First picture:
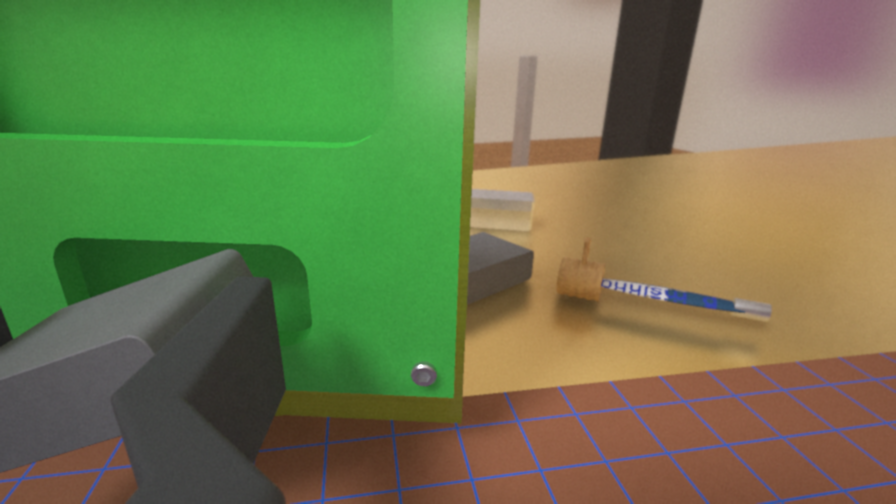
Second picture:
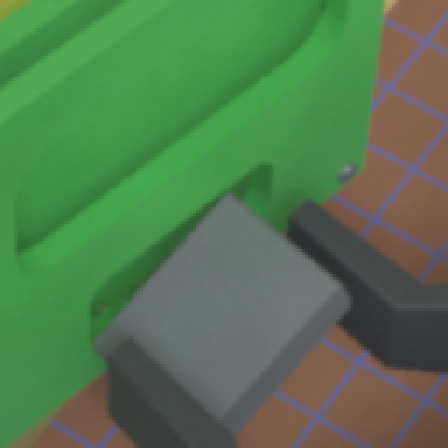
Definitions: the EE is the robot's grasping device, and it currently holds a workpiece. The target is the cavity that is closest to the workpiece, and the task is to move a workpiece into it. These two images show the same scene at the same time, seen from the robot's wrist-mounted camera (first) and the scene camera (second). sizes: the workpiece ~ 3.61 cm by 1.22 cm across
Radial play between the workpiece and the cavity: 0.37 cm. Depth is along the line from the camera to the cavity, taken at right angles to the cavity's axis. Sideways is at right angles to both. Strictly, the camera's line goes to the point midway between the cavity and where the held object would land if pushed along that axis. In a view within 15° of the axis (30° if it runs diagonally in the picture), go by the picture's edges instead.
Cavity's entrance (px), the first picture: [184, 293]
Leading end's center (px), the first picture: [162, 309]
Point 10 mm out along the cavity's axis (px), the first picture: [148, 323]
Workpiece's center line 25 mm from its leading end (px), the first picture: [48, 408]
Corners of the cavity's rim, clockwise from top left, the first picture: [44, 236], [304, 245], [314, 347], [78, 337]
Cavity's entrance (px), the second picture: [182, 252]
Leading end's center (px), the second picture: [168, 277]
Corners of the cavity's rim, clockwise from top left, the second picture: [88, 292], [274, 152], [269, 215], [89, 353]
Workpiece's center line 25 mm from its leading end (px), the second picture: [271, 366]
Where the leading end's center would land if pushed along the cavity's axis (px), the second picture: [164, 274]
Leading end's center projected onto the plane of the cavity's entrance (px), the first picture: [165, 307]
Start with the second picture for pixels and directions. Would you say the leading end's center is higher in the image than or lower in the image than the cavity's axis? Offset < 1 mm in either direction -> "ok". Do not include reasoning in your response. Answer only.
Lower
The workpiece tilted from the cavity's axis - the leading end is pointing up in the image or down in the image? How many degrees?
Down, 2°
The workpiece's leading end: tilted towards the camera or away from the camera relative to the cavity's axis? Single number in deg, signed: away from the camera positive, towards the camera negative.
-1
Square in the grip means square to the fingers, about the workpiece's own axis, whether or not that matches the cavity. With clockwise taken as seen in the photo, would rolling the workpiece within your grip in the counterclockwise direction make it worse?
Yes
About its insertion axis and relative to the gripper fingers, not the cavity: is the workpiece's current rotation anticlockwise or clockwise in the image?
anticlockwise
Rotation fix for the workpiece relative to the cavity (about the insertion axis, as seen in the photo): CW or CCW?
CW
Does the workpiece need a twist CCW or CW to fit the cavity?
It needs a 21° twist CW.
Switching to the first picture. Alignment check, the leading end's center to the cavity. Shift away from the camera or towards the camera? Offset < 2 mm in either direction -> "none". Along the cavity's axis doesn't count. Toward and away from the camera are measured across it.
Towards
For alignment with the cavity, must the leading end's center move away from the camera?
No
